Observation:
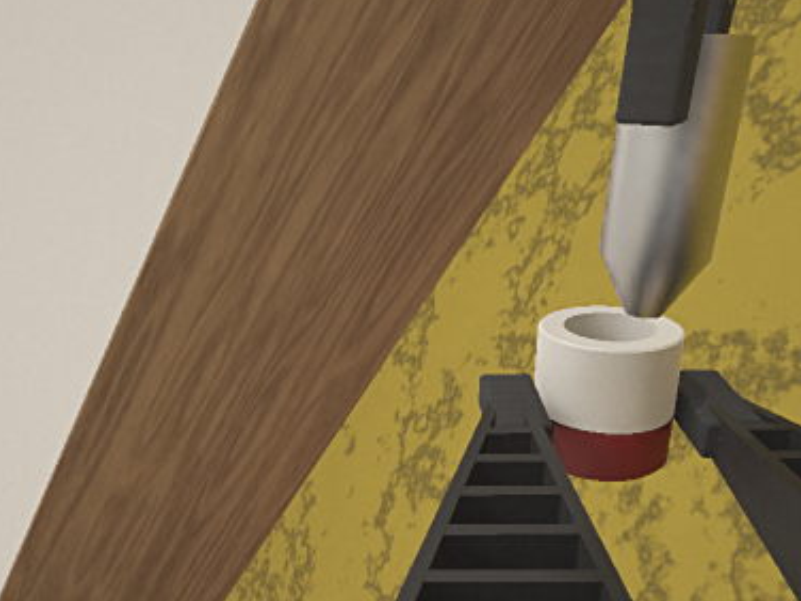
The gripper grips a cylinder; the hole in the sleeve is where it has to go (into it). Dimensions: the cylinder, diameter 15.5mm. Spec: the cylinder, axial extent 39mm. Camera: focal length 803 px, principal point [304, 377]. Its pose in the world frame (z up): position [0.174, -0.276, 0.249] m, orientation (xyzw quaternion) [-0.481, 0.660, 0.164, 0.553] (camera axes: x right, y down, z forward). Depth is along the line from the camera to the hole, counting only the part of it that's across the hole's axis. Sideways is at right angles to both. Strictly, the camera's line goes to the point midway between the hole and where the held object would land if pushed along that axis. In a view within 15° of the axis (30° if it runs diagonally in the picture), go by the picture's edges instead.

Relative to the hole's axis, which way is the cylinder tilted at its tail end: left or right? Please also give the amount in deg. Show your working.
Tip at [642, 313]
20 mm back along its center line: [667, 178]
If it were straight, that would be at [658, 179]
The difference has a component of 8.3 px right
At about 7.67 px/mm, that's 8.3 / 7.67 = 1.1 mm
Its tail end leans asin(1.1 / 20) = 3° that way, so its tip points left
Final answer: 3° right
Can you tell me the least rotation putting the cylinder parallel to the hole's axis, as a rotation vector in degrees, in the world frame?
[-3, -2, 0]
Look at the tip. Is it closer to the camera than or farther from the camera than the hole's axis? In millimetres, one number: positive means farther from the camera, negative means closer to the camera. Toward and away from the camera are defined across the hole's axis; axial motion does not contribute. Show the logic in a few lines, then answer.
Tip at [642, 313], hole at [609, 326]
Gap along the axis ≈ 10.8 mm
Pushed straight in, it lands at [634, 379]
Its miss has a component of 50.5 px closer to the camera
Scale that way ≈ 2.02 px/mm
Offset = 50.5 / 2.02 = 25.0 mm
Final answer: -25.0
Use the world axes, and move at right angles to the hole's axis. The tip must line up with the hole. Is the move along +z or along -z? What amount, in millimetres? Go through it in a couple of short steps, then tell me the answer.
Move right ≈ -4.9 mm, along [-0.22, -0.64, -0.73]
Move farther from the camera ≈ 25.0 mm, along [0.82, 0.29, -0.50]
z: -4.9 × -0.73 + 25.0 × -0.5 = -8.9 mm
Final answer: 8.9 mm -z
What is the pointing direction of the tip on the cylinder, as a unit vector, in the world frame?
[-0.55, 0.73, -0.40]
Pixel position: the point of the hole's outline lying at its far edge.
[611, 312]
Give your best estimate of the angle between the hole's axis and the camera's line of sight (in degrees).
71
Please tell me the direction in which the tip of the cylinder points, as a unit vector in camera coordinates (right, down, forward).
[-0.02, 0.93, 0.37]
